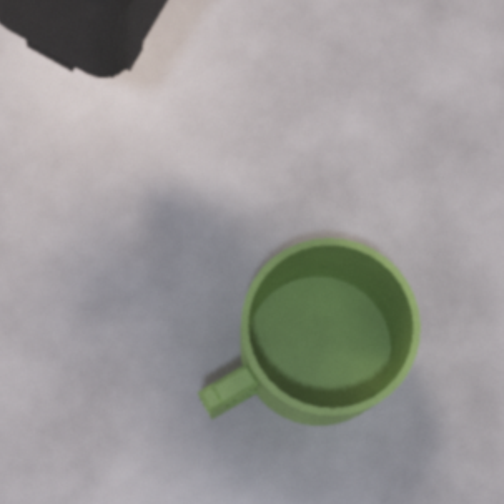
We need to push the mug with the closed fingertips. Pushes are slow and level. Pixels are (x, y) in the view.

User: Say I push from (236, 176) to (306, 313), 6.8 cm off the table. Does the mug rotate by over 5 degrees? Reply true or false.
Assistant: false
